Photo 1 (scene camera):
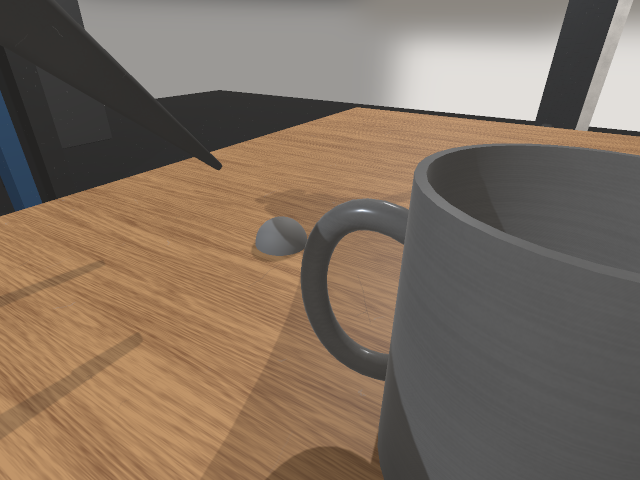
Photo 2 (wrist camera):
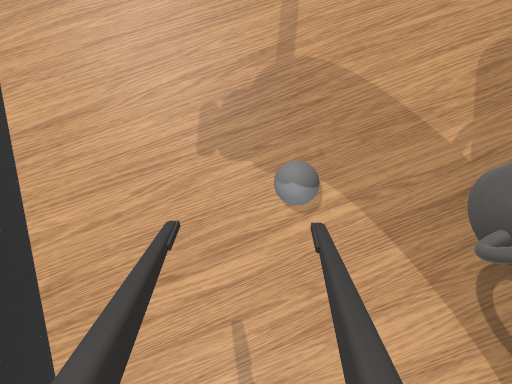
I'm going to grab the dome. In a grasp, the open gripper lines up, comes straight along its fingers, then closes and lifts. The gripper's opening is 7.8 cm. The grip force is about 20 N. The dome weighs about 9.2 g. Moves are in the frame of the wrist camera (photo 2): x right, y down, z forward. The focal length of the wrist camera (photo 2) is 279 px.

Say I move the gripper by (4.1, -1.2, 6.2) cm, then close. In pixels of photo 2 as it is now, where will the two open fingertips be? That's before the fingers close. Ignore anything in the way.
(250, 200) and (346, 201)

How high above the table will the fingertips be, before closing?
0.8 cm

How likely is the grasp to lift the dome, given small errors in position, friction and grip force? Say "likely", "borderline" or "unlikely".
unlikely

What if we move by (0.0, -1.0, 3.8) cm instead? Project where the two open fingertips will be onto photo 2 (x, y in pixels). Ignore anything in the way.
(194, 203) and (301, 204)

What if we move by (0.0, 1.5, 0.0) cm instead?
(180, 247) and (310, 249)
